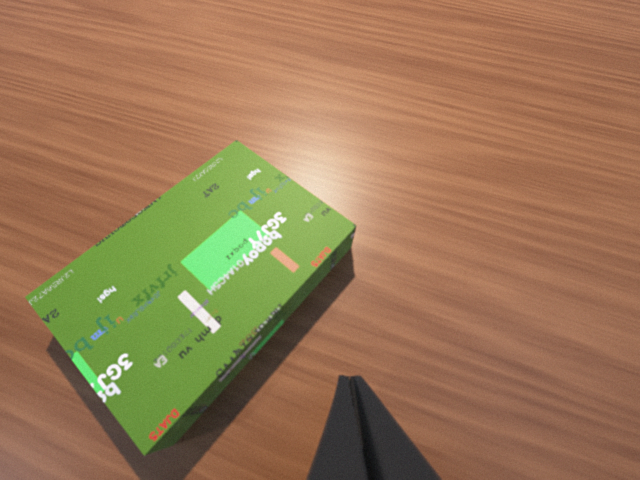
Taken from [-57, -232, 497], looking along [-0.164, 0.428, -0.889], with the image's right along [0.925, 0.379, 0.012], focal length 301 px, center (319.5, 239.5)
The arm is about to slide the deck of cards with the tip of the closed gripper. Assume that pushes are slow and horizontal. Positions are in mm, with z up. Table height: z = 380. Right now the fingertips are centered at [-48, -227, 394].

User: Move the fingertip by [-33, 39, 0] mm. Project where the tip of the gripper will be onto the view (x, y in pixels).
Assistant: [300, 248]

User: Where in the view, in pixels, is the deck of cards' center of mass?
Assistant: [209, 268]

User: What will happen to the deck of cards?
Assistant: It slides, and turns counterclockwise by about 15° (seen from above).
